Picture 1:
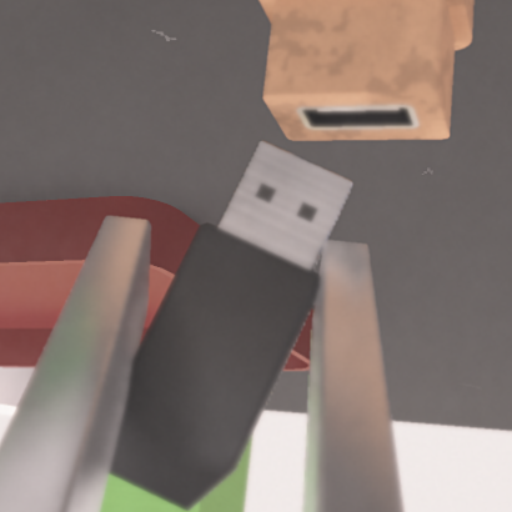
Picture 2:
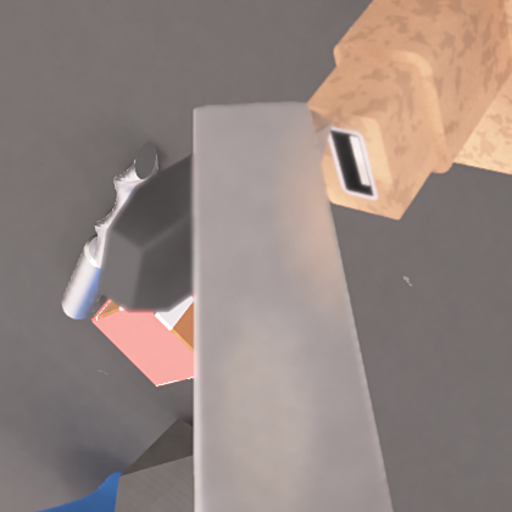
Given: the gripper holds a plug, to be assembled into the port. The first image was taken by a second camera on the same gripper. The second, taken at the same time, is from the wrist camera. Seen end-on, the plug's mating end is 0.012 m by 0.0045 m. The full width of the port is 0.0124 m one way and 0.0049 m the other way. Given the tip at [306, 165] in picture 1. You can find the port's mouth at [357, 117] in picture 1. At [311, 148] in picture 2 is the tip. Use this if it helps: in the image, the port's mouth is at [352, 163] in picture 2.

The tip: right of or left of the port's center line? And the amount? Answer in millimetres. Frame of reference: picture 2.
6.0 mm left
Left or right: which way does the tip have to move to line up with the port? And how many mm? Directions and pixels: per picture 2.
6.0 mm right
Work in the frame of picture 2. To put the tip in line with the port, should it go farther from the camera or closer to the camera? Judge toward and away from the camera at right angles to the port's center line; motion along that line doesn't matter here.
Farther
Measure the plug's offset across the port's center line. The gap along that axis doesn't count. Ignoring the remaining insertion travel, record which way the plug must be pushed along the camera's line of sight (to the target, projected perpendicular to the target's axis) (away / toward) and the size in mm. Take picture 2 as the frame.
Away, 3.4 mm
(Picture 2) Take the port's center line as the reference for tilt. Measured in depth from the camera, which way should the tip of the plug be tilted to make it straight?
Toward the camera
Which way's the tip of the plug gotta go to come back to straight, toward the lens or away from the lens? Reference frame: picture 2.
Toward
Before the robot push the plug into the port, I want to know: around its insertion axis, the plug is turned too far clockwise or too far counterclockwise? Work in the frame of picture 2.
Too far clockwise
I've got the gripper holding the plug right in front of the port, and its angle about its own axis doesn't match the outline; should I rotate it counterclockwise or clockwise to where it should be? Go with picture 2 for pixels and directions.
Rotate it 18° counterclockwise.
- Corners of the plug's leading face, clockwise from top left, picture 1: [260, 138], [354, 181], [351, 191], [260, 149]
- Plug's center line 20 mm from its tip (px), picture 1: [233, 316]
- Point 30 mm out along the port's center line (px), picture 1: [334, 371]
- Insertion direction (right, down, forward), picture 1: [0.10, -0.94, 0.33]
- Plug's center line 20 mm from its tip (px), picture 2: [228, 201]
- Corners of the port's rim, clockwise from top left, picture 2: [329, 129], [358, 135], [374, 196], [346, 190]
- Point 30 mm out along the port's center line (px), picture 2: [245, 309]
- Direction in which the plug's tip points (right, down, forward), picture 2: [0.64, -0.32, 0.70]
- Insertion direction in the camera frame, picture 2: [0.57, -0.62, 0.54]
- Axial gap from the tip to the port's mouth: 4.8 mm
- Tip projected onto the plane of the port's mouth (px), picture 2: [327, 127]
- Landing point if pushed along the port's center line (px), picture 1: [310, 128]
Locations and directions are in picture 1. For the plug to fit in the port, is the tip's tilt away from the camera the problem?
No
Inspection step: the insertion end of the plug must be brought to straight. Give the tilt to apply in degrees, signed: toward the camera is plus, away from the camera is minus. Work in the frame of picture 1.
-6°
